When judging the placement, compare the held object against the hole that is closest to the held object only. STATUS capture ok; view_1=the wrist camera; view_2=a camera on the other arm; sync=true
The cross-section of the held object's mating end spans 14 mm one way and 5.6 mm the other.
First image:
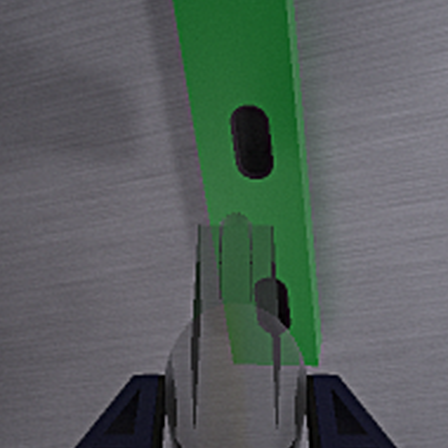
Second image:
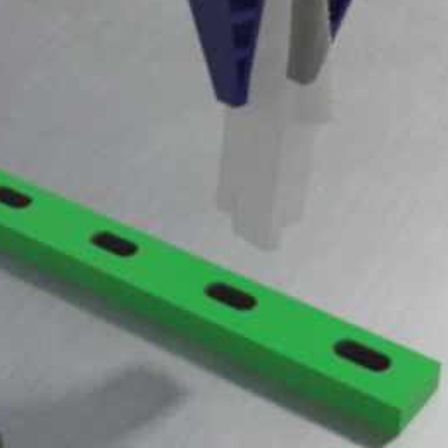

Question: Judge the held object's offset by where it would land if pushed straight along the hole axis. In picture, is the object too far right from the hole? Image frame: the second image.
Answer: Yes
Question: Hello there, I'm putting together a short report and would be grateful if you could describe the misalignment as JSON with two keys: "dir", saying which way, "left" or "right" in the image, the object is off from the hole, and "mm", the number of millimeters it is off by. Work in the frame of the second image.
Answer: {"dir": "right", "mm": 6.5}
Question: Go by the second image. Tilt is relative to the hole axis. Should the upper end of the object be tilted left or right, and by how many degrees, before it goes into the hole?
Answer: Left, 6 degrees
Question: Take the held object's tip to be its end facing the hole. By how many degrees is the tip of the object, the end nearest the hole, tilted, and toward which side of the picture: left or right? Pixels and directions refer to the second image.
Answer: 6° to the left
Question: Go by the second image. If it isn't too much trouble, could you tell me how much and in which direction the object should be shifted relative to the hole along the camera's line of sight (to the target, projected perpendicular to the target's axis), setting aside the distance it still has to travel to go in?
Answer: 5.3 mm away from the camera
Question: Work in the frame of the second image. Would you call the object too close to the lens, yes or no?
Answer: Yes
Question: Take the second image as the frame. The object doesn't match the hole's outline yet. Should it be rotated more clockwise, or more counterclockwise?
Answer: It should be rotated more counterclockwise.
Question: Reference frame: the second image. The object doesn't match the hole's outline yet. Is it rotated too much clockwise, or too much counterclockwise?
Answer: It's rotated too much clockwise.
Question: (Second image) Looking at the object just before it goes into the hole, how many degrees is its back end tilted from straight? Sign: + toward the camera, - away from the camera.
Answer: -7°
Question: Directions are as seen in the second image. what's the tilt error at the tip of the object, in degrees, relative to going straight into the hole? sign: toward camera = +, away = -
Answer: +7°
